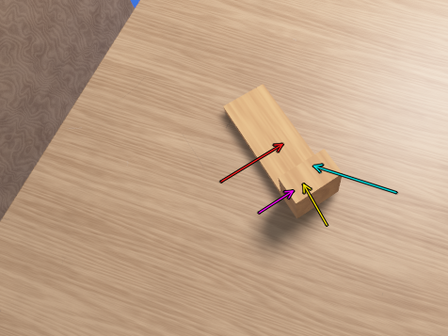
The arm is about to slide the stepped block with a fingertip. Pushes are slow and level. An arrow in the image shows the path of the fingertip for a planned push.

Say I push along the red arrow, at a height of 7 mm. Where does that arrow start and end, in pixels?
From [221, 181] to [282, 144]

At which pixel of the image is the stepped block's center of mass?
[291, 161]

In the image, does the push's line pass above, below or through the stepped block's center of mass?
Above it

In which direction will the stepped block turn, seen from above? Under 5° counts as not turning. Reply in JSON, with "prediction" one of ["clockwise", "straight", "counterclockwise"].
{"prediction": "clockwise"}
